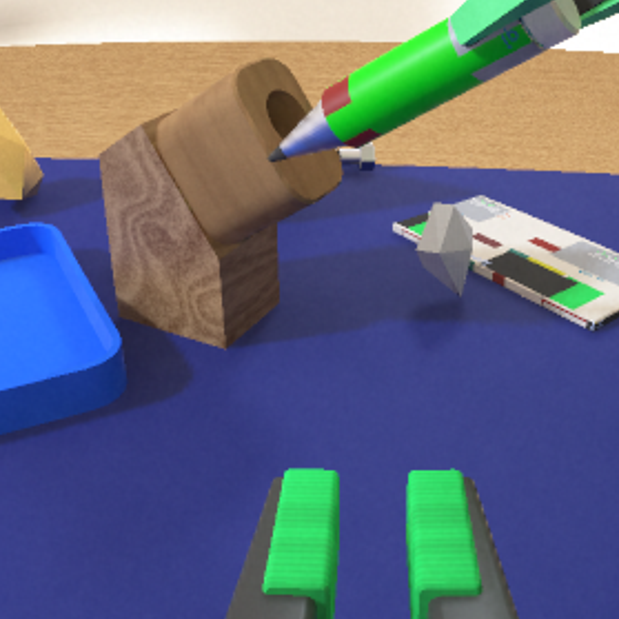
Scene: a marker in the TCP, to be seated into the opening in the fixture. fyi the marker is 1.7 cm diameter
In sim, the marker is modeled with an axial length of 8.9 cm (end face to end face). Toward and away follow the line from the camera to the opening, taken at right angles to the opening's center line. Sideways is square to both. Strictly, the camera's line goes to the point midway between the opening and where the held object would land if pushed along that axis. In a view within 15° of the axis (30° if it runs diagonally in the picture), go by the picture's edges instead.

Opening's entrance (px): [288, 117]
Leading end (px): [269, 159]
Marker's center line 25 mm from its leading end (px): [340, 119]
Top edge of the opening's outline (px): [273, 90]
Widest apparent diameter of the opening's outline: 62 px
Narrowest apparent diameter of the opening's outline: 35 px
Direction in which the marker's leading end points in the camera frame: [-0.75, 0.35, 0.56]
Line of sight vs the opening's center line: 56°
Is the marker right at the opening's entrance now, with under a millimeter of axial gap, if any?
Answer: Yes
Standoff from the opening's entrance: 0.1 mm
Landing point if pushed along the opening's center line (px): [269, 159]
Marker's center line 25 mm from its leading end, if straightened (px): [340, 119]
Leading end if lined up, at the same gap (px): [289, 117]
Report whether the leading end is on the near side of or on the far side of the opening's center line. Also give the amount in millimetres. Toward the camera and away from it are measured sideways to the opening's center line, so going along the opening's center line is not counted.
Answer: 17.8 mm to the near side
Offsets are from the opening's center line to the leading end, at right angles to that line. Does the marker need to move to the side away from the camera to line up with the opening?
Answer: Yes
